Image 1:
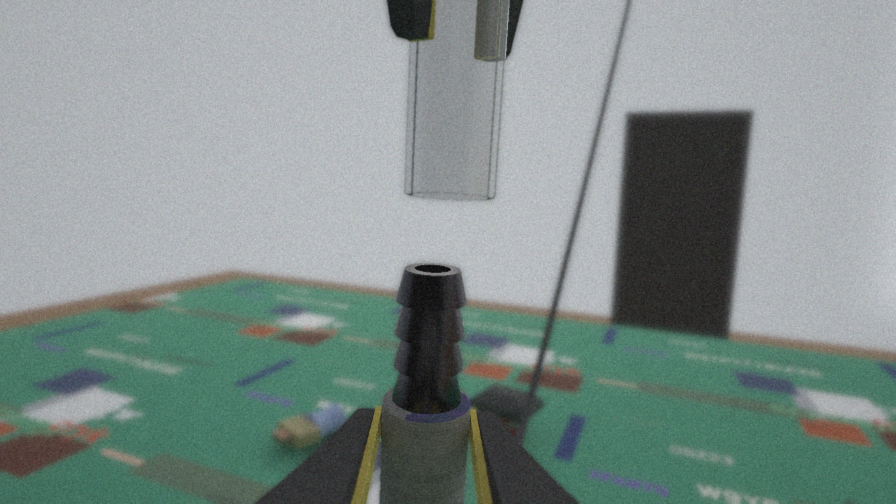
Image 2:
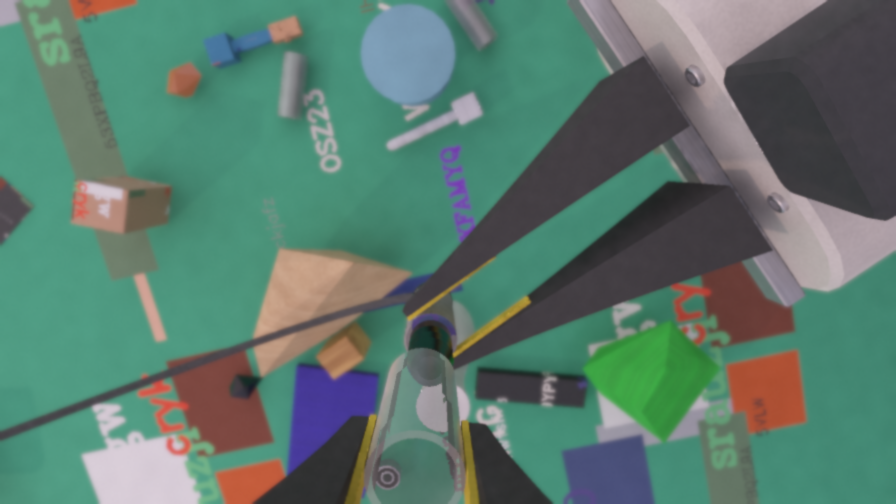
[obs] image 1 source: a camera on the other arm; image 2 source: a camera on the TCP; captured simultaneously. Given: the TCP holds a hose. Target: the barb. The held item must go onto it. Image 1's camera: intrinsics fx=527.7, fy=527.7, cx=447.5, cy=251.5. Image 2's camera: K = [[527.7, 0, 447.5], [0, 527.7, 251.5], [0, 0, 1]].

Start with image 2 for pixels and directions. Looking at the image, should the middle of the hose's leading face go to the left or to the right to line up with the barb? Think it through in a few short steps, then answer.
Leading end at (421, 380), barb at (429, 368)
Gap along the axis ≈ 11.2 mm
Pushed straight on, it lands at (423, 362)
Its miss has a component of 6.9 px to the left
Scale that way ≈ 4.44 px/mm
Offset = 6.9 / 4.44 = 1.6 mm
Final answer: Right
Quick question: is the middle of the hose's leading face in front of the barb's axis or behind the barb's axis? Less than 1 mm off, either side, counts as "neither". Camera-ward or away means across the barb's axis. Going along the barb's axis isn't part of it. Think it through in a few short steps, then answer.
Image 2: leading end at (421, 380), barb at (429, 368)
Image 1: leading end at (449, 196), barb at (432, 268)
Let g be the gap along the axis, d the offset away from image 2's camera, and s the offset to the right in image 2
s ≈ -1.6 mm
In image 2 it looks 2.5 mm out along the axis: 0.34 g + 0.94 d + 0.02 s = 2.5
In image 1 it looks 10.9 mm out along the axis: 0.97 g + 0.14 d - 0.17 s = 10.9
Solving: g = 11.2 mm, d = -1.3 mm
Final answer: In front
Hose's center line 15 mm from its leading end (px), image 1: (455, 92)
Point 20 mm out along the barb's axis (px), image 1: (439, 135)
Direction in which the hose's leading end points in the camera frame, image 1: [-0.05, 0.98, 0.19]
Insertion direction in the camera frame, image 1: [-0.05, 0.98, 0.19]
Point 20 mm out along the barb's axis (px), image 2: (428, 404)
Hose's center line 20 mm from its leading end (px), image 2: (418, 424)
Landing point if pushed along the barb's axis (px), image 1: (445, 268)
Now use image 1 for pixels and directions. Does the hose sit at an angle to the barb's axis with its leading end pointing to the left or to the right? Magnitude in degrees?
0 deg
